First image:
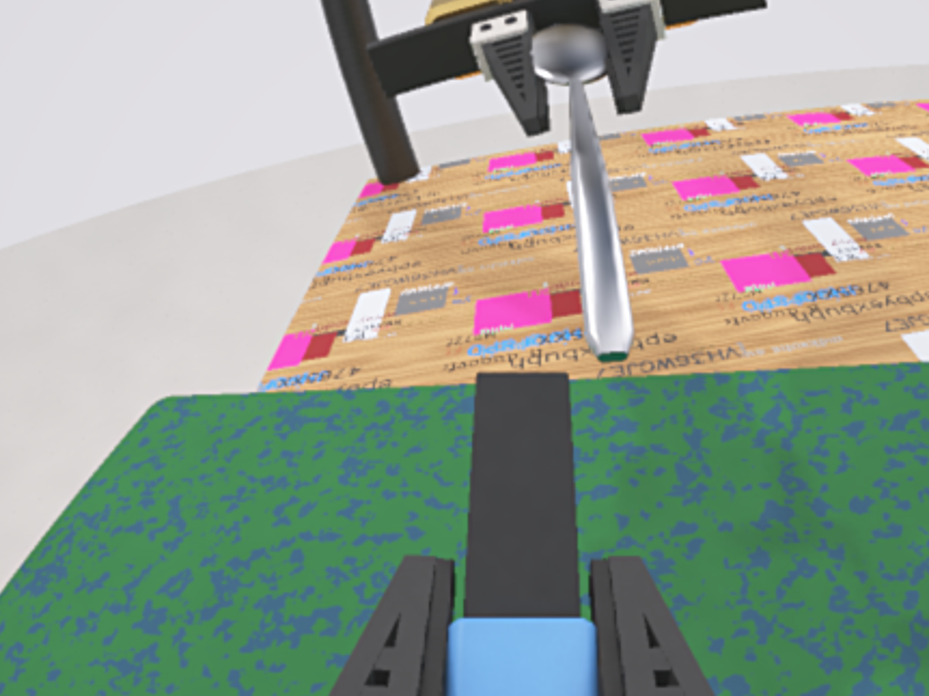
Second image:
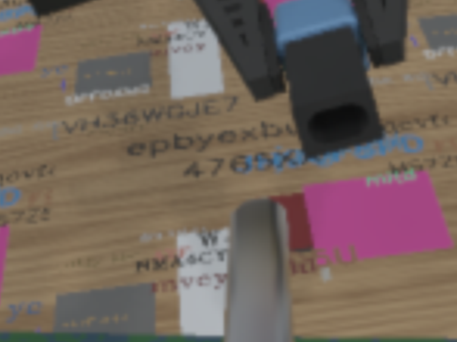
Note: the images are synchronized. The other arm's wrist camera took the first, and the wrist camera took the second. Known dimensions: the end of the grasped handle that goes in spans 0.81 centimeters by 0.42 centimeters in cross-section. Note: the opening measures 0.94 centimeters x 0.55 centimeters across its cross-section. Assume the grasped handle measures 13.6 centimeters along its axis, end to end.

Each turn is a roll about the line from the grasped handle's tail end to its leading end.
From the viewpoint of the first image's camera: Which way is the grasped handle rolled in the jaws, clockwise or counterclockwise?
Clockwise
